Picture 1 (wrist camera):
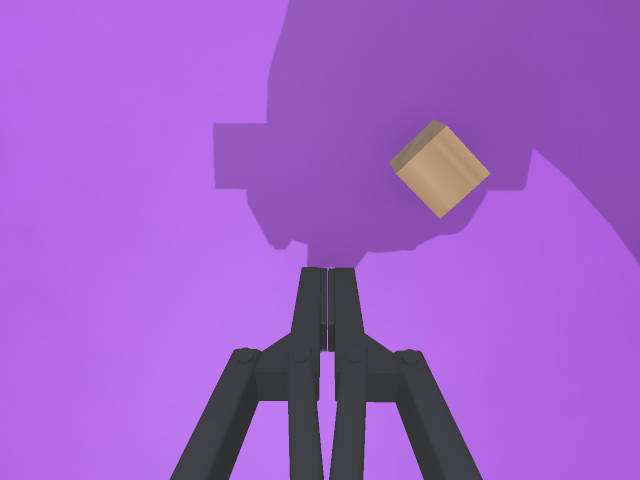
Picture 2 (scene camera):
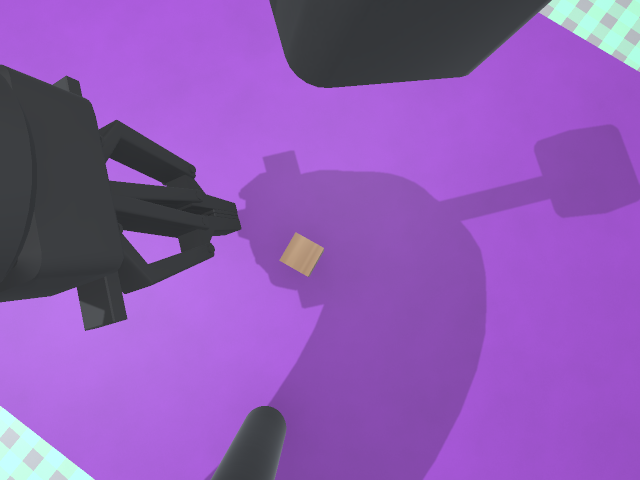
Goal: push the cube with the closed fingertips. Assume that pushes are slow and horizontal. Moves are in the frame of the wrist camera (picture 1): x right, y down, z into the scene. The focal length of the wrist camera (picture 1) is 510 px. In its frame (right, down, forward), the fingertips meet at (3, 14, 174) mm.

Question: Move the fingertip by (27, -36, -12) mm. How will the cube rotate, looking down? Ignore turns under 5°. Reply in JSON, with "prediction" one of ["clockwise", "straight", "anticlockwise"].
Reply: {"prediction": "clockwise"}

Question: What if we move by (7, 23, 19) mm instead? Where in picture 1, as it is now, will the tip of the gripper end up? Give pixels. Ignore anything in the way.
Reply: (346, 339)
